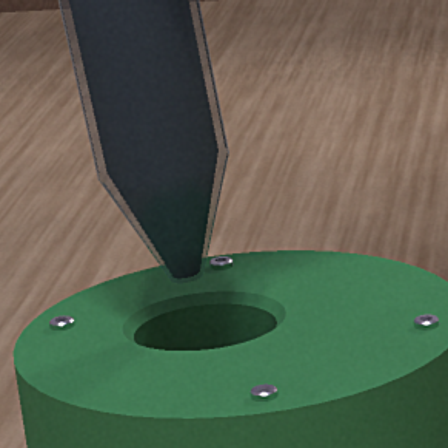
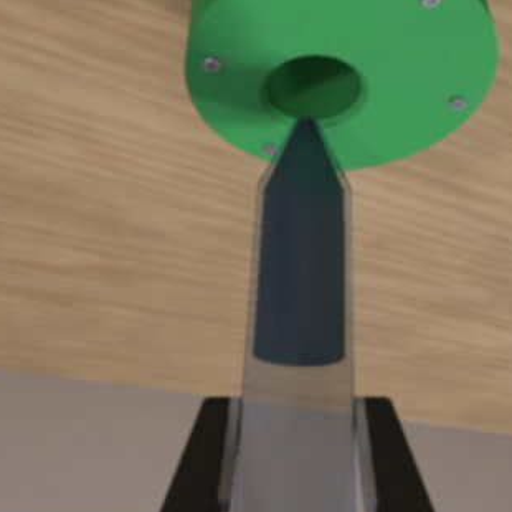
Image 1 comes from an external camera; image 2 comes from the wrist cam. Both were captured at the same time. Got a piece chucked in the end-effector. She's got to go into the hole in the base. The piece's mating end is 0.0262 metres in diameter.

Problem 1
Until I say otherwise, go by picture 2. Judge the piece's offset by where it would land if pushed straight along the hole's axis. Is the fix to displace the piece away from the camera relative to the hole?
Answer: No

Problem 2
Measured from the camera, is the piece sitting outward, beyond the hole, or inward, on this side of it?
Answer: Outward

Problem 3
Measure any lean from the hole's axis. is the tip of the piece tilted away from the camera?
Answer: no

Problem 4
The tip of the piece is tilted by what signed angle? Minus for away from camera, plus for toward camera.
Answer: +4°

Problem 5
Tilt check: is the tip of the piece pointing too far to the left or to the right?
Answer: right

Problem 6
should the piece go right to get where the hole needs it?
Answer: yes

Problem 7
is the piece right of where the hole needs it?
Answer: no
